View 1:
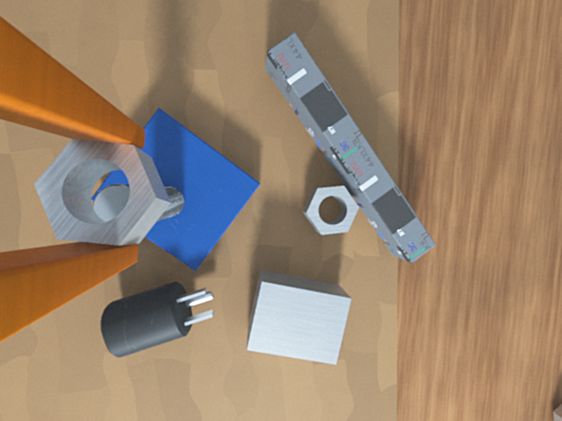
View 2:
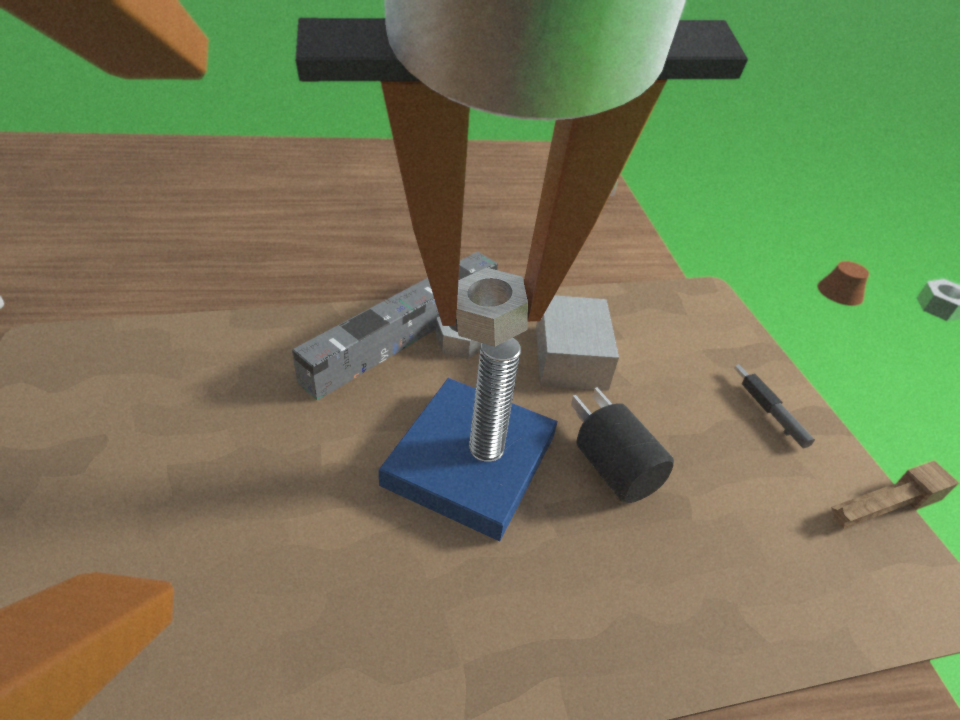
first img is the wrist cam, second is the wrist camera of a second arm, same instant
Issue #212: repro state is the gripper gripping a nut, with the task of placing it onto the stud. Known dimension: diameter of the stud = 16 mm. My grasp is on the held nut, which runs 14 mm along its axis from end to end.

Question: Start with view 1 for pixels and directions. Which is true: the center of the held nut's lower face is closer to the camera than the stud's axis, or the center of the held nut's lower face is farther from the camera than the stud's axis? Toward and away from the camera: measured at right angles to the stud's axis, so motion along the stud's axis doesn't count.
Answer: closer

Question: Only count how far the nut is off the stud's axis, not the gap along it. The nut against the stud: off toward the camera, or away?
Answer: toward the camera

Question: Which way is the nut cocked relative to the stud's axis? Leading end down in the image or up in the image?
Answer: down
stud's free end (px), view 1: [117, 208]
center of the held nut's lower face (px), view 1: [120, 197]
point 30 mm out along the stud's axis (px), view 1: [58, 215]
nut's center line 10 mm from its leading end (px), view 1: [103, 192]
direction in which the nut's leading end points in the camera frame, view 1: [-0.08, 0.07, 0.99]
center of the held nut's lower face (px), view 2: [491, 320]
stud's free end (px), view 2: [500, 346]
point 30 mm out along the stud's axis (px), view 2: [509, 282]
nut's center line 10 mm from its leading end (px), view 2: [490, 299]
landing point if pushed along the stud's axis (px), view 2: [488, 338]
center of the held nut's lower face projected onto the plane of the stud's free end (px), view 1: [132, 196]

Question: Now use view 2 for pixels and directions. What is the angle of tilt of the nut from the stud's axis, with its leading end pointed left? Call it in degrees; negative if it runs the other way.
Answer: -7.0

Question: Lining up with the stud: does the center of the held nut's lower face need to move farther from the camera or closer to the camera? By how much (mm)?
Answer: closer, 3.5 mm
